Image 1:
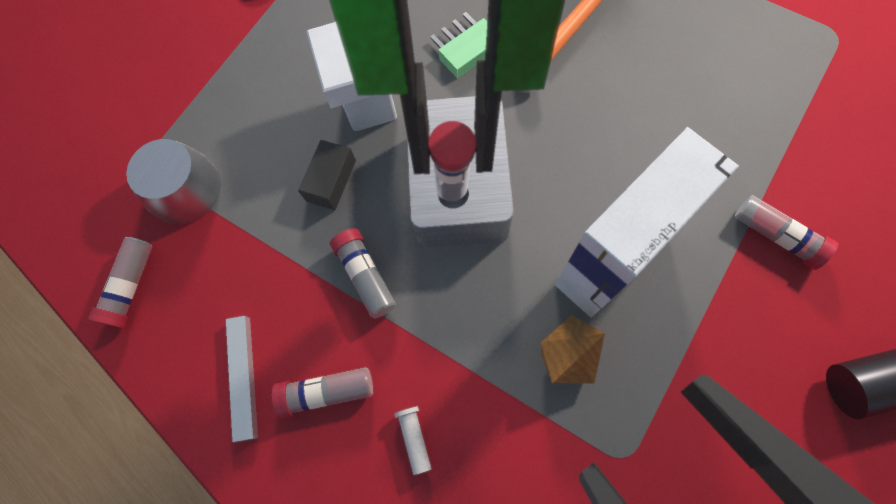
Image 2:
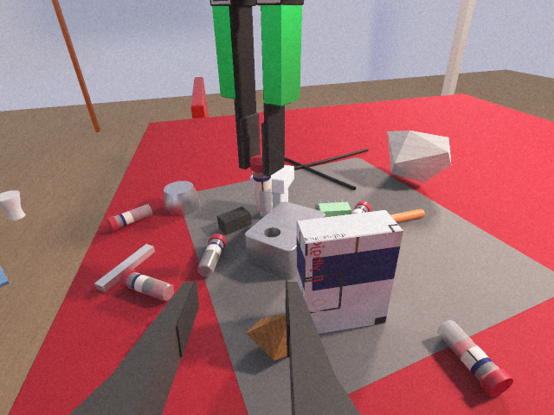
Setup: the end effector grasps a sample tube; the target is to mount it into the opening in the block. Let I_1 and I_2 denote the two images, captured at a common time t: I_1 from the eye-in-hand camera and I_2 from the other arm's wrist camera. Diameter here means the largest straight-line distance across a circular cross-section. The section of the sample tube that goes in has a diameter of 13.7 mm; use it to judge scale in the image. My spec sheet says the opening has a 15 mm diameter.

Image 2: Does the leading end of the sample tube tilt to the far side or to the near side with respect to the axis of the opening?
Far side
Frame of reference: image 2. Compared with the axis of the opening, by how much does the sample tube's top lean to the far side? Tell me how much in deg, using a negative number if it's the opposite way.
-5
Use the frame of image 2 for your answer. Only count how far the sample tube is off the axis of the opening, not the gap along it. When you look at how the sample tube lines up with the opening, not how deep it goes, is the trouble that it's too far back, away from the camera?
No
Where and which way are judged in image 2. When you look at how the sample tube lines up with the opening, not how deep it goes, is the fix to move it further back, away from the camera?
Yes
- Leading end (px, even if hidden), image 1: (451, 186)
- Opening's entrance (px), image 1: (453, 193)
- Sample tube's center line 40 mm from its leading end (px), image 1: (452, 147)
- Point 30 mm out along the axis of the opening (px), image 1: (450, 166)
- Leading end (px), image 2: (264, 209)
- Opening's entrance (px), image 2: (272, 232)
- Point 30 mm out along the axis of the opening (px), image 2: (270, 202)
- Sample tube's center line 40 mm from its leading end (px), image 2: (261, 165)
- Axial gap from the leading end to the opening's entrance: 28.7 mm
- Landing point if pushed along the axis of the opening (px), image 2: (266, 237)
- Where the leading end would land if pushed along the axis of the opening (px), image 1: (454, 211)
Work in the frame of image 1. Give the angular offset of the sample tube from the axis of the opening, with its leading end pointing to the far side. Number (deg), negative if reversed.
4
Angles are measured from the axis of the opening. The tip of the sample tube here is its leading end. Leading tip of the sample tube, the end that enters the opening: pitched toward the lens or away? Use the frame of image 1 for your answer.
Away
